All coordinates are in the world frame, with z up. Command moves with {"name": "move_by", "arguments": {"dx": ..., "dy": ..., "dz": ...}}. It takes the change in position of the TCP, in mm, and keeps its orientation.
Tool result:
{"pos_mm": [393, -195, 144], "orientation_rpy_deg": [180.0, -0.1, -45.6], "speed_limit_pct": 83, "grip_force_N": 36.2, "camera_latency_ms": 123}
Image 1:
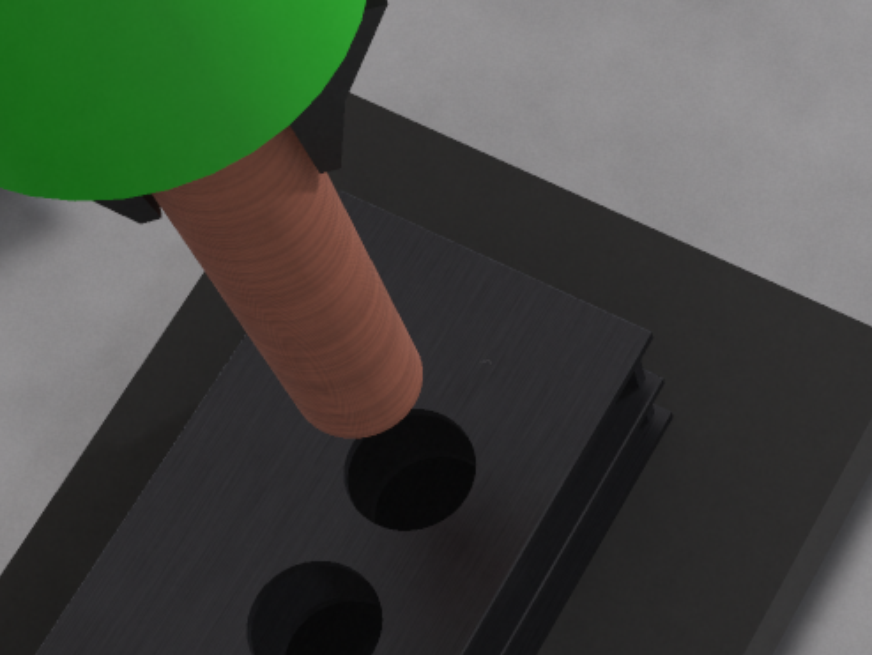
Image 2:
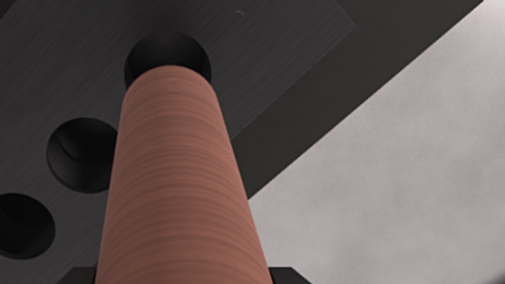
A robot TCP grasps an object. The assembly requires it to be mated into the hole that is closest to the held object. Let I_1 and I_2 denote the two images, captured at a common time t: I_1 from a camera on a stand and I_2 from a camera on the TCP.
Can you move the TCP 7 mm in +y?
{"name": "move_by", "arguments": {"dx": 0, "dy": 7, "dz": 0}}

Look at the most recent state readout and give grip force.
36.2 N
